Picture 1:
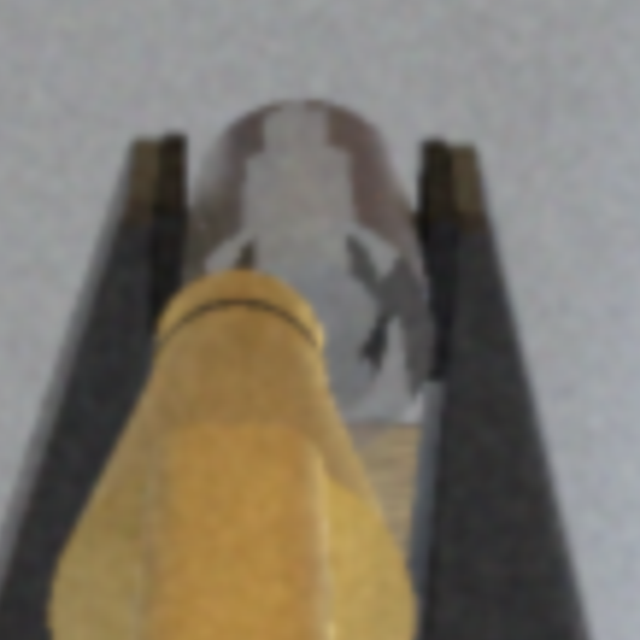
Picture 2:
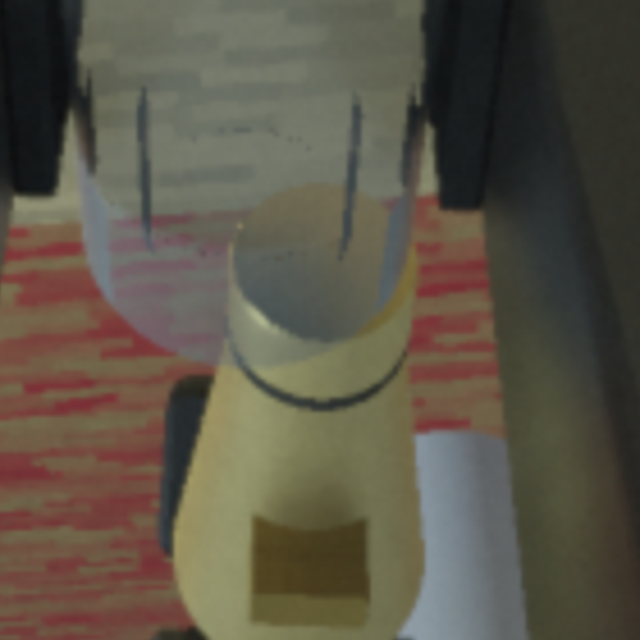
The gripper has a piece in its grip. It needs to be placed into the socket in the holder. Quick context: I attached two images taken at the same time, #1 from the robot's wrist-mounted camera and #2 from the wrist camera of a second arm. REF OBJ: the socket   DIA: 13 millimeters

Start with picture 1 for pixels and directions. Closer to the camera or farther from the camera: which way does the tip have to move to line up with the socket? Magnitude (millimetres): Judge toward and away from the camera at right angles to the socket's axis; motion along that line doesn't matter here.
3 mm farther
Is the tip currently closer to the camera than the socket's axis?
yes
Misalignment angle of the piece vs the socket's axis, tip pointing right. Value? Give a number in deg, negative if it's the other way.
0
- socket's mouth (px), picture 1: [304, 342]
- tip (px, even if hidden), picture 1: [239, 349]
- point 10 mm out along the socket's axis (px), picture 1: [306, 390]
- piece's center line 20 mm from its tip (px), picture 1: [236, 456]
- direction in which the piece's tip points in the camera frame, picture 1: [0.03, -0.55, 0.84]
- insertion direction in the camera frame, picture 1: [0.03, -0.55, 0.84]
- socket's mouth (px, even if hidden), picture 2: [246, 217]
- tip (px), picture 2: [323, 259]
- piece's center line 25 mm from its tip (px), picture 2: [308, 439]
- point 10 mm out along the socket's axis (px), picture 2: [244, 303]
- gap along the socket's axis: 8 mm
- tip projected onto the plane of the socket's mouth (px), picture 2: [329, 185]
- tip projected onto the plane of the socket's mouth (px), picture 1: [240, 310]
